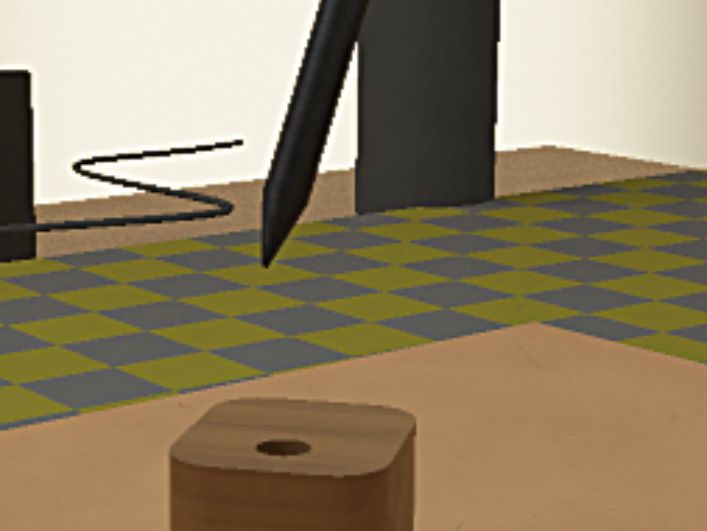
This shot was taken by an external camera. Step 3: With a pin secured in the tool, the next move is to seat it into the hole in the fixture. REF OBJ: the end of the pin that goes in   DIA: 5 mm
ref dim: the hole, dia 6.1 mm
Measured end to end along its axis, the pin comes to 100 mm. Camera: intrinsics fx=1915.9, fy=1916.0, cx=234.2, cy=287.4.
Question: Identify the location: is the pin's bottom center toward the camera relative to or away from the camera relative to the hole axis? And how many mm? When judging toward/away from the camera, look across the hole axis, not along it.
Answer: away, 1.0 mm
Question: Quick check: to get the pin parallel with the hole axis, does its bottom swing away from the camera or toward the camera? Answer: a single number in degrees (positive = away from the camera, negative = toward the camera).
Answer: 13
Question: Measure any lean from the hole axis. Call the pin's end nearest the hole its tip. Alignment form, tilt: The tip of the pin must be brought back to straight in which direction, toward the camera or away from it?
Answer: The tip must be brought back 13° away from the camera.
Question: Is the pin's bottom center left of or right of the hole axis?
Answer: left
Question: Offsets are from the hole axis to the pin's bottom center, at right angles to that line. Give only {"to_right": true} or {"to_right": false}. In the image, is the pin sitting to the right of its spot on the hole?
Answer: {"to_right": false}
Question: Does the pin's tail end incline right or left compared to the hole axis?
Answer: right
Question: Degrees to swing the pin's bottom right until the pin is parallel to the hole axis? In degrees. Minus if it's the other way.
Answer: 17
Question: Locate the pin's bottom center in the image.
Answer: (264, 267)
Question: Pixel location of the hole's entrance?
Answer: (283, 447)
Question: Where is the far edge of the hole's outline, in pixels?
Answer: (283, 439)
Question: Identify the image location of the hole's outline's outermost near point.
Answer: (283, 456)
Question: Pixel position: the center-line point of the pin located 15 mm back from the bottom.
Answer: (305, 130)
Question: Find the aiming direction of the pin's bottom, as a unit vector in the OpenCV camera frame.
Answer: [-0.29, 0.96, 0.00]
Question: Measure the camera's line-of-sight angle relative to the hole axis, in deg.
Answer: 73°
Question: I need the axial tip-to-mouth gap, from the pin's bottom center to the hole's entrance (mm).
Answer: 19.5 mm
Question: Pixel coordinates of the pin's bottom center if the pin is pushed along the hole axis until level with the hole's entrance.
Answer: (264, 445)
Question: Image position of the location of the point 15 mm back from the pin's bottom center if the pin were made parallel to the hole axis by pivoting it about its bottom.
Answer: (264, 124)
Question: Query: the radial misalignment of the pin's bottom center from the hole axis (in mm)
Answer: 2.3 mm
